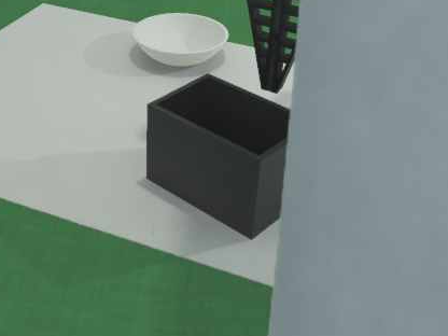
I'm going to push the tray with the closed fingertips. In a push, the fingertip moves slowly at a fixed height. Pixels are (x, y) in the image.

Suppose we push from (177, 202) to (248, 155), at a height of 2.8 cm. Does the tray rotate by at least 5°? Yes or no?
Yes
